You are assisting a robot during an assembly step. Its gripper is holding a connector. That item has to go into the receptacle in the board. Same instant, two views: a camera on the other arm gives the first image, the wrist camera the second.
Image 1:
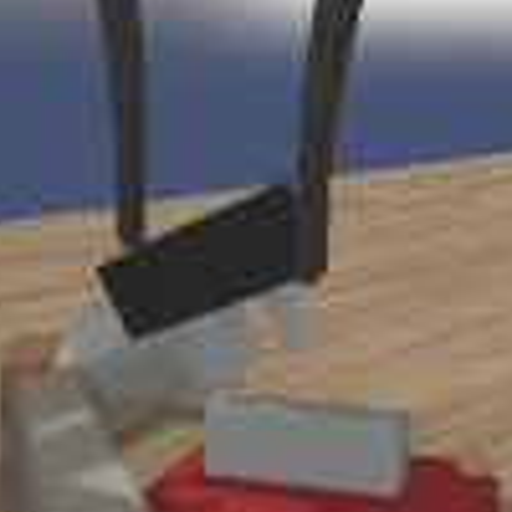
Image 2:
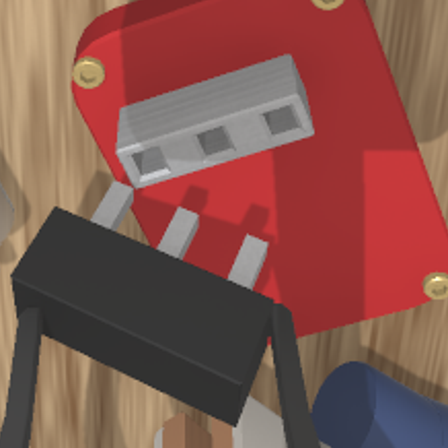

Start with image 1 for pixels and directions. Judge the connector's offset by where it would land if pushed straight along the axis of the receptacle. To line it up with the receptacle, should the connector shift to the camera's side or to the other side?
the other side
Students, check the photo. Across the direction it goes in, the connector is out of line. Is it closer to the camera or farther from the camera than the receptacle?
Closer
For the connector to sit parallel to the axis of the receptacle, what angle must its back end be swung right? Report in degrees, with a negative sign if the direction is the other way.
26.1
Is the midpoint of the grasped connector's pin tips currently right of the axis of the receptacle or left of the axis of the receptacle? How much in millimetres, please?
left, 8.8 mm
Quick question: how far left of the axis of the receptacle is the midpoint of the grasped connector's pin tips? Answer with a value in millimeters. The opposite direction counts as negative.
8.8
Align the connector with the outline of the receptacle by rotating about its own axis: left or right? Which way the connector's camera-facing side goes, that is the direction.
right
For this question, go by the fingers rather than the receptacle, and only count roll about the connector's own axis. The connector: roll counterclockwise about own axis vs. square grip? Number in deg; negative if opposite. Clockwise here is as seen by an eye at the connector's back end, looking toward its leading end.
-1.4
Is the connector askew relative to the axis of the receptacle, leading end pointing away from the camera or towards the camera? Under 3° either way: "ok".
towards
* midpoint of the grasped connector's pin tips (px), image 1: (253, 365)
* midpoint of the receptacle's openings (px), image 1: (306, 406)
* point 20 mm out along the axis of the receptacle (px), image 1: (310, 288)
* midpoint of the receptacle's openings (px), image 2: (214, 144)
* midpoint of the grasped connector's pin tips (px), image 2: (188, 217)
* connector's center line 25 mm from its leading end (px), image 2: (121, 349)
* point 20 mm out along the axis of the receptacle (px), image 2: (218, 228)
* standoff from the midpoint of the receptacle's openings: 7.9 mm
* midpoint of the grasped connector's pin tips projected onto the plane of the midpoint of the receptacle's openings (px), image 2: (187, 185)
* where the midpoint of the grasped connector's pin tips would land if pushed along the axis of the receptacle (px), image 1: (253, 412)
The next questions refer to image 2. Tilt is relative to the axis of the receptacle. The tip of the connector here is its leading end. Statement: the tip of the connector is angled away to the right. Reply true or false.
true
